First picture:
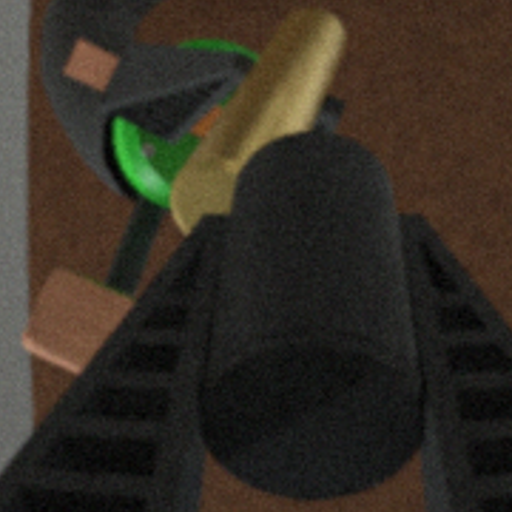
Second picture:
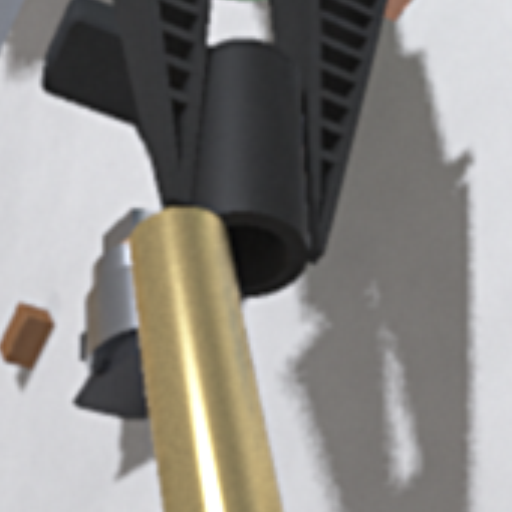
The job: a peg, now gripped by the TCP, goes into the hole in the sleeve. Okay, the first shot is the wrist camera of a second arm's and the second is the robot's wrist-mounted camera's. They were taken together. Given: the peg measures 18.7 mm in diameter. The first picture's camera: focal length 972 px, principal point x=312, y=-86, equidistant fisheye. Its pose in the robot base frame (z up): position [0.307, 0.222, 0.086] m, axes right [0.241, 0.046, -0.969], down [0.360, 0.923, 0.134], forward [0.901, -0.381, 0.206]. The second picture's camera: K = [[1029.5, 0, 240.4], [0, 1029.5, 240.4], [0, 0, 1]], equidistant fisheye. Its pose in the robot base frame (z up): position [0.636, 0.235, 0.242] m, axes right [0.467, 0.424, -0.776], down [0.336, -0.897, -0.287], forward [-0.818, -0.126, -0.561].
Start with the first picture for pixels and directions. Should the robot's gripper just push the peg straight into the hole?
Not yet. Tilt the peg's tail end 9 deg left and 3 deg to the near side, pivoting on its leading end. Move the peg 1.59 cm right and 0.64 cm to the near side. Then push it straight in.
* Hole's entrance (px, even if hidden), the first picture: x=312, y=201
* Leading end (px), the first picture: x=219, y=209
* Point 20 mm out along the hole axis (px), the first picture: x=312, y=147
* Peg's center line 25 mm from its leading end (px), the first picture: x=249, y=154
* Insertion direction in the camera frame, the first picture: [0.00, 0.23, -0.97]
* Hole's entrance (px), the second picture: x=241, y=257
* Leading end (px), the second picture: x=176, y=235
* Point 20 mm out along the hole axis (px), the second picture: x=241, y=336
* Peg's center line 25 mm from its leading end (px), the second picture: x=194, y=341
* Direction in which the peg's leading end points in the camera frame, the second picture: [-0.16, -0.74, 0.65]
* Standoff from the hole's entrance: 0.52 cm
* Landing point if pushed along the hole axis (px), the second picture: x=178, y=215
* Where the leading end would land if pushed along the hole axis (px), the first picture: x=216, y=224
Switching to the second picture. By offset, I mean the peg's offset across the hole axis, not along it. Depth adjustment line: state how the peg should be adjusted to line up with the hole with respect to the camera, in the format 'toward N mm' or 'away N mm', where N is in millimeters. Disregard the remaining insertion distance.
away 11.4 mm
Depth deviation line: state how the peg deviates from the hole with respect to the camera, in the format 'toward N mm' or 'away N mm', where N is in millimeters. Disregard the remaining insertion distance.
toward 11.4 mm
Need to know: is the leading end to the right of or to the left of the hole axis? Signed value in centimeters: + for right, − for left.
-1.29
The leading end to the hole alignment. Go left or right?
Right
